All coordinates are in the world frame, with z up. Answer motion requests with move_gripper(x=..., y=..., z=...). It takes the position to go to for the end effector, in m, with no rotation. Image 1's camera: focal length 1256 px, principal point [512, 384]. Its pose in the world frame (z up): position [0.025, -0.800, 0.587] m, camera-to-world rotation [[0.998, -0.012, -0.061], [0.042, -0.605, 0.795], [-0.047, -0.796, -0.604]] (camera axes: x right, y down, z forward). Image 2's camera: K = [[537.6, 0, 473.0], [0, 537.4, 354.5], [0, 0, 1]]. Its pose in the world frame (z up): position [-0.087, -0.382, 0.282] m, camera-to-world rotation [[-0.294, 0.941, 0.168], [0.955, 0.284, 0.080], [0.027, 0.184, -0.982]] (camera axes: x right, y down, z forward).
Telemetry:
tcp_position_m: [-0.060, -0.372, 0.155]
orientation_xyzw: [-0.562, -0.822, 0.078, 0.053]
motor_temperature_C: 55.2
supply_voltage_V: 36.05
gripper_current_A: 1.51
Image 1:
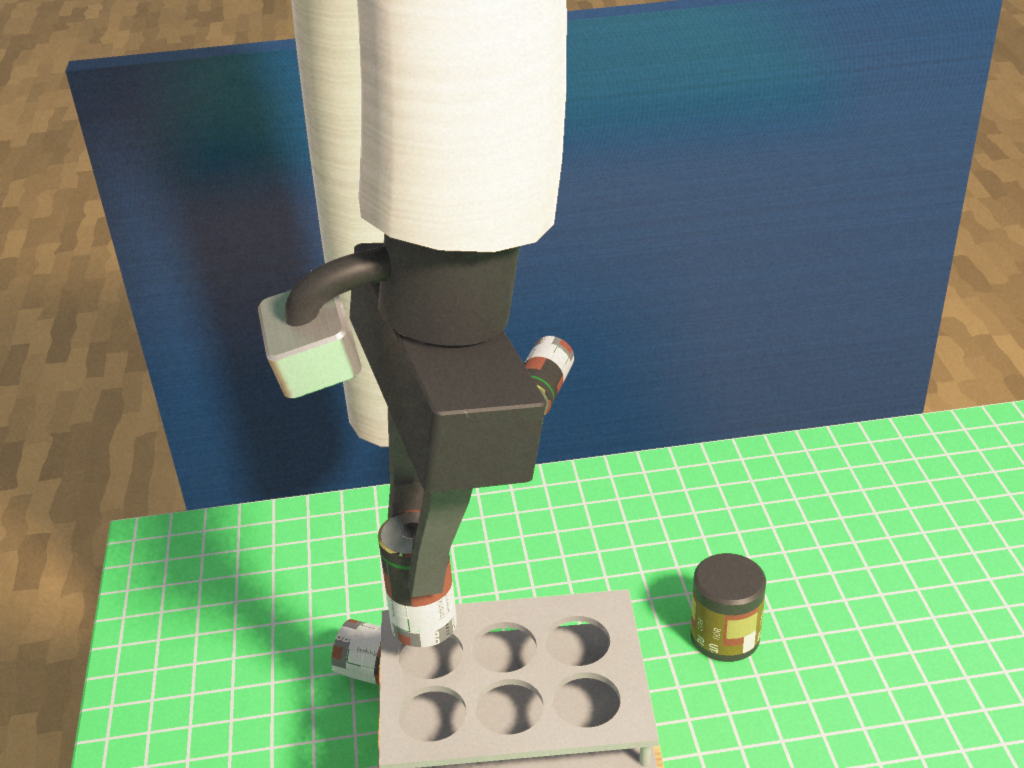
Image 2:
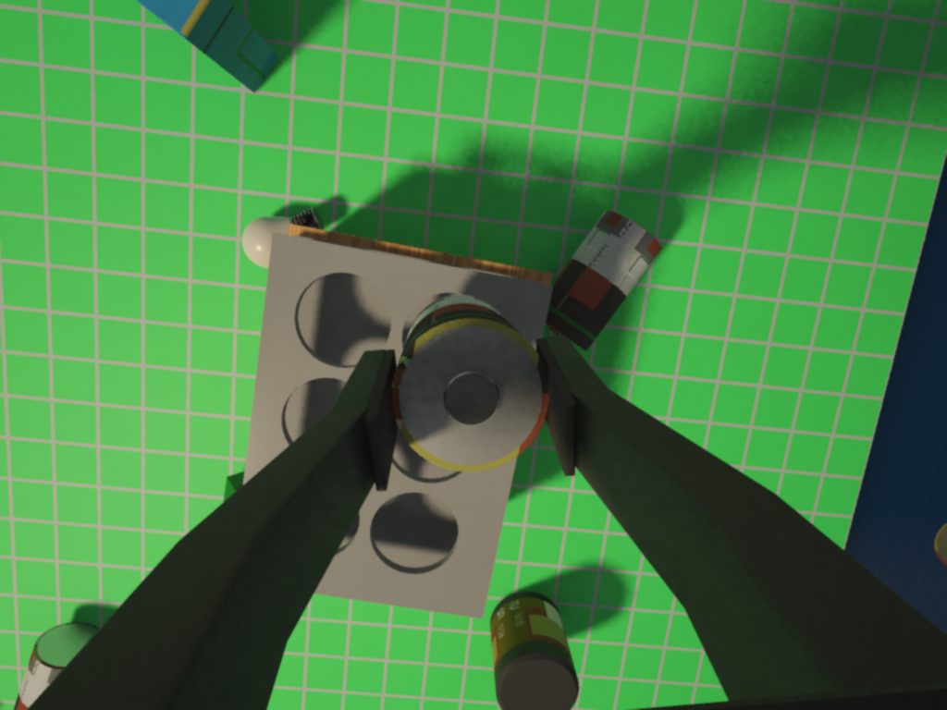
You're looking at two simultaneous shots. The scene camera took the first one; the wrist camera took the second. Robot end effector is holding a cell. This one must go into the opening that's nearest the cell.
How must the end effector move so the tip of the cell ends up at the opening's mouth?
move_gripper(x=-0.058, y=-0.375, z=0.136)
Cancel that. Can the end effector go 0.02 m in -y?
move_gripper(x=-0.060, y=-0.392, z=0.155)
